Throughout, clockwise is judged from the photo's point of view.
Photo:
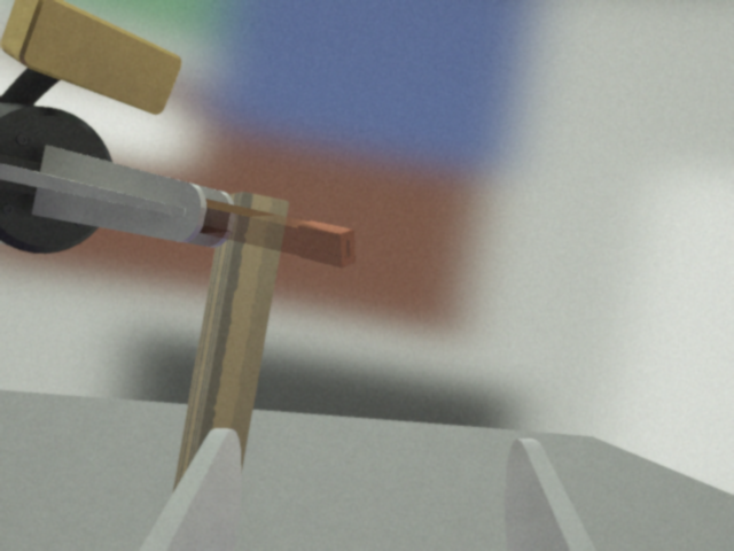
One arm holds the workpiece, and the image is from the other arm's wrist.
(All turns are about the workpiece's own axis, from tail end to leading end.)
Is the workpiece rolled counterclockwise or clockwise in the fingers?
Counterclockwise
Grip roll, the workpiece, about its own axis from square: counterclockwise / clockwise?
Counterclockwise
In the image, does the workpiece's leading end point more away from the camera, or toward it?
Toward
